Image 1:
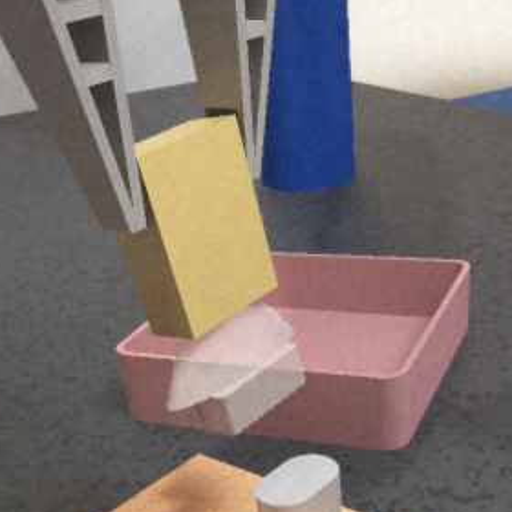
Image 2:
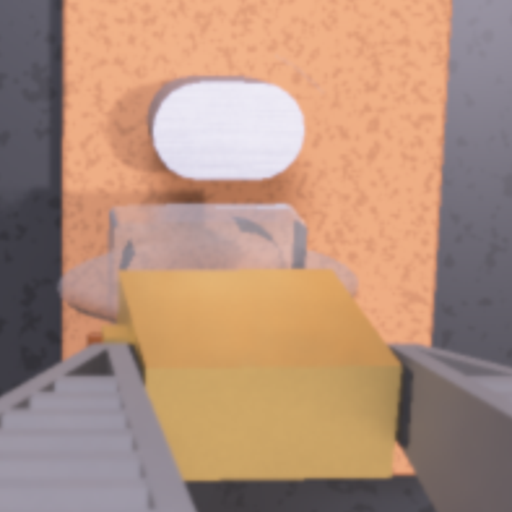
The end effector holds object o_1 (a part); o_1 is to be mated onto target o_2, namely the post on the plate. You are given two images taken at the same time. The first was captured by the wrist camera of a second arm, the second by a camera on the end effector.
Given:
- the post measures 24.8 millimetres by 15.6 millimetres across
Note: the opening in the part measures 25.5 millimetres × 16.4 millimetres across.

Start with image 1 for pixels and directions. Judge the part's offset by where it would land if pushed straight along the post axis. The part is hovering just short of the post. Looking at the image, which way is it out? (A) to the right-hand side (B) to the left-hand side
B

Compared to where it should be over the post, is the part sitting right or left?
left

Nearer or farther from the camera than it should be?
farther

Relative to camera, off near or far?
Far

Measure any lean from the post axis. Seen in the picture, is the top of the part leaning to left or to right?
left

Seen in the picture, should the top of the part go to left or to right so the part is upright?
right

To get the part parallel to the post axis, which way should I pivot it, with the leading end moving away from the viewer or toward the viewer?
away

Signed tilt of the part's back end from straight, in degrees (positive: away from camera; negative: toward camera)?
+3°
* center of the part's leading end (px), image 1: (244, 403)
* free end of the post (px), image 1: (297, 479)
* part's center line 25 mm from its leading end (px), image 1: (217, 312)
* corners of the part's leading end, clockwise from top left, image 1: (179, 426), (252, 373), (308, 381), (235, 437)
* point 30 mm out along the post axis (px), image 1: (286, 370)
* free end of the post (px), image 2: (228, 131)
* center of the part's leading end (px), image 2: (199, 266)
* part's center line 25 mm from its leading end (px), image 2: (222, 317)
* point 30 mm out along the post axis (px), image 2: (247, 146)
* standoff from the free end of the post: 13.7 mm
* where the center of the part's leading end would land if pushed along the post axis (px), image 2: (193, 253)
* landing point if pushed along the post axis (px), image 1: (250, 448)

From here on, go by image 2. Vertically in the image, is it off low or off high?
Low

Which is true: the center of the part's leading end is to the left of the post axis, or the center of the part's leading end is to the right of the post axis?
left

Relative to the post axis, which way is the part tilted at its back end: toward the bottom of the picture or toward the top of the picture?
down
